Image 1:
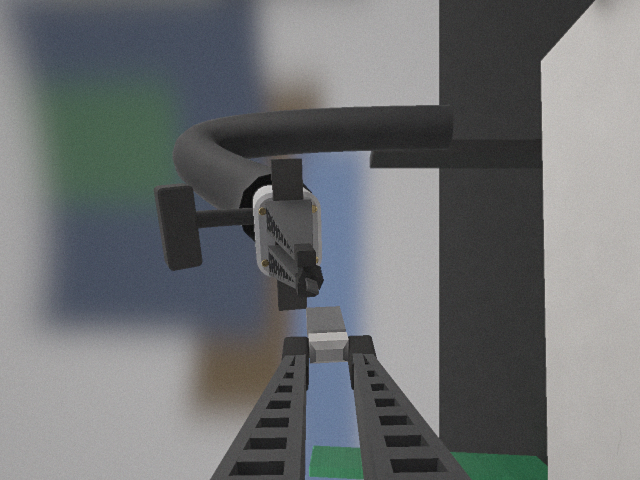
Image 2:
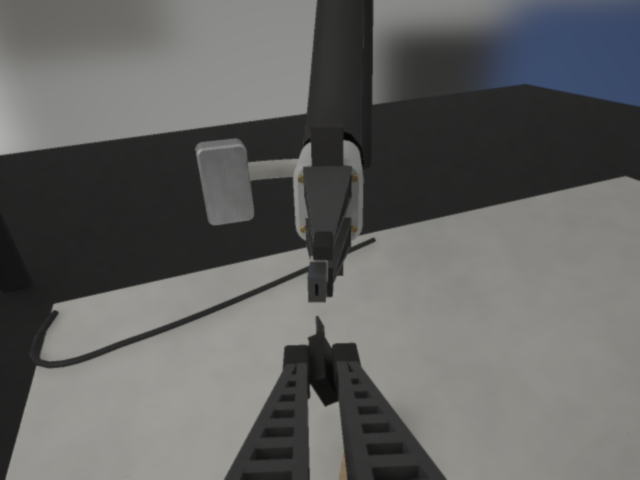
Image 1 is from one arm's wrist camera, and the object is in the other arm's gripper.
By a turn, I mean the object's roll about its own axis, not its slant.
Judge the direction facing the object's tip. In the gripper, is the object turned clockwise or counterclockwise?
clockwise
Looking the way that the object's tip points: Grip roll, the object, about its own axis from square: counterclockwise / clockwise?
counterclockwise
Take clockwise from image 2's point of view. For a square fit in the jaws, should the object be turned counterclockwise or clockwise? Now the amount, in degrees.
clockwise, 25.2°
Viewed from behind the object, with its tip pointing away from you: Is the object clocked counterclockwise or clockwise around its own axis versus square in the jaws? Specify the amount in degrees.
counterclockwise, 25.2°
